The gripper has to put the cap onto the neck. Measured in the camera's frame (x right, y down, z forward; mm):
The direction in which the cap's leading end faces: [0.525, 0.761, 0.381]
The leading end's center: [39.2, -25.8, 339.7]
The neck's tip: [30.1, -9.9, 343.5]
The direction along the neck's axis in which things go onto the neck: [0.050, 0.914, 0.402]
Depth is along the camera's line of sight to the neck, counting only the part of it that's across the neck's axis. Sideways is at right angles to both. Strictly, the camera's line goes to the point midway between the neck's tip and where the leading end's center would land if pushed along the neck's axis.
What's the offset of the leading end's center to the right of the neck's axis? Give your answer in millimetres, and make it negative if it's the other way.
10
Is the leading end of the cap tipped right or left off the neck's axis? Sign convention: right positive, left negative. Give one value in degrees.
28
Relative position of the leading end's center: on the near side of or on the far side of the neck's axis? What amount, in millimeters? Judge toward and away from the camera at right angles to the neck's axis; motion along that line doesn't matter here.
Far side, 4 mm
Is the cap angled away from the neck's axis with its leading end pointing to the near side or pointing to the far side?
Far side
